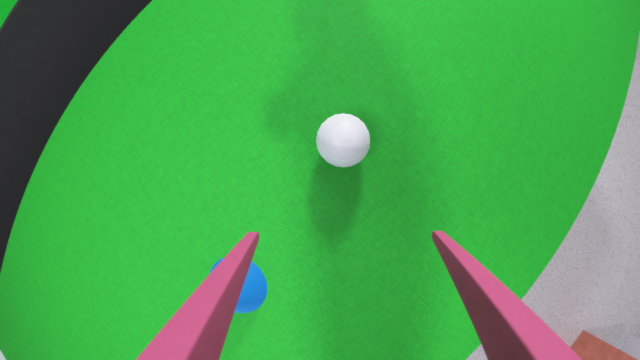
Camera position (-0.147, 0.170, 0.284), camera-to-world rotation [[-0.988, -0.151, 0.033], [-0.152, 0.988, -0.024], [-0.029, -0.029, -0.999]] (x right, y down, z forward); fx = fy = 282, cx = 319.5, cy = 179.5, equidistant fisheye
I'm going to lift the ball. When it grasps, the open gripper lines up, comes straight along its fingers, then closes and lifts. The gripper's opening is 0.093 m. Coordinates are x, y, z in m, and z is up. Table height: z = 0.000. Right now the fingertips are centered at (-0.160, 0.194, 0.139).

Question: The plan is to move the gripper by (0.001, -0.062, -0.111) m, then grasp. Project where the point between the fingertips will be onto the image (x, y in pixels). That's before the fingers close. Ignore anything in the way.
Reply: (347, 148)

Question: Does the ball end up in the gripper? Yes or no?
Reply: Yes

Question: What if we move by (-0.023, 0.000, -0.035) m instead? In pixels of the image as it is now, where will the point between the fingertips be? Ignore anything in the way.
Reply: (377, 232)

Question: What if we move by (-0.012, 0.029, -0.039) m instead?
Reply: (354, 270)

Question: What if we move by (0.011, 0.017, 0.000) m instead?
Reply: (321, 263)

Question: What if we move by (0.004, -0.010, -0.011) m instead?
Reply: (341, 213)
